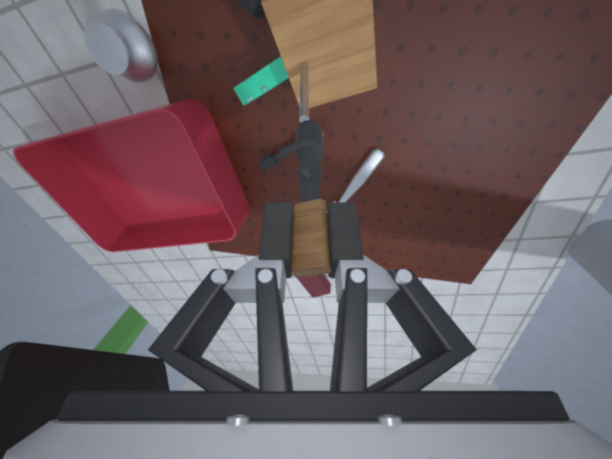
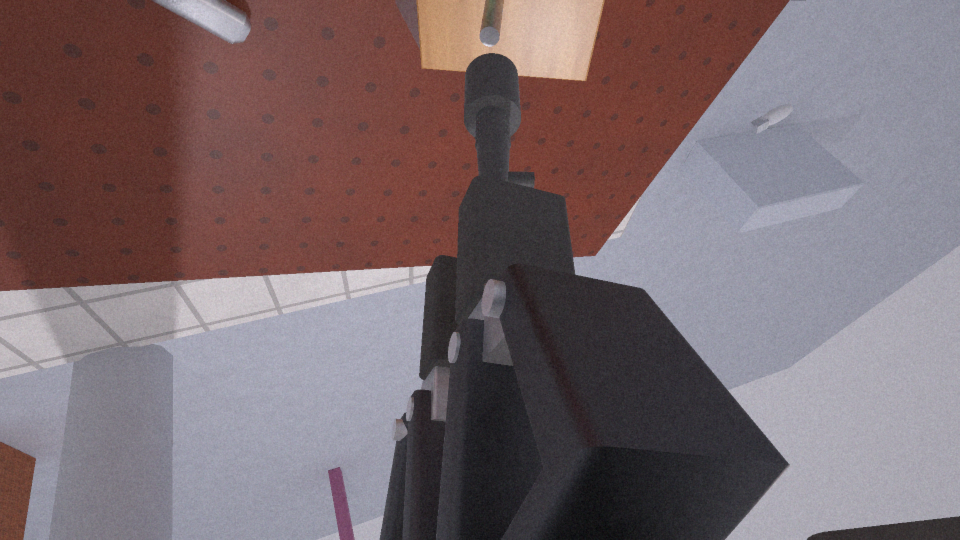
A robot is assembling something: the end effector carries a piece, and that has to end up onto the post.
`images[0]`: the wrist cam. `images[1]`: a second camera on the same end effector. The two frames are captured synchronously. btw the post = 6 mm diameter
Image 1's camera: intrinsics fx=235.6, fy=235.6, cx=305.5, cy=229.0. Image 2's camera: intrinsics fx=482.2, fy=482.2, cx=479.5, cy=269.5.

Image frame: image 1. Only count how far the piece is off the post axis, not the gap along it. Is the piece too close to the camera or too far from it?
Too close

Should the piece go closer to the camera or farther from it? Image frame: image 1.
Farther

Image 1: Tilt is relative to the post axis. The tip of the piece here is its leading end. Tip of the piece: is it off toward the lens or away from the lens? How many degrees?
Away from the lens, 5.4°

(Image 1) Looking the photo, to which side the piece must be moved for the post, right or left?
Left

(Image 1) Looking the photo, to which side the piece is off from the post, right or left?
Right

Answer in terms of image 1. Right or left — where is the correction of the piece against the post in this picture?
Left
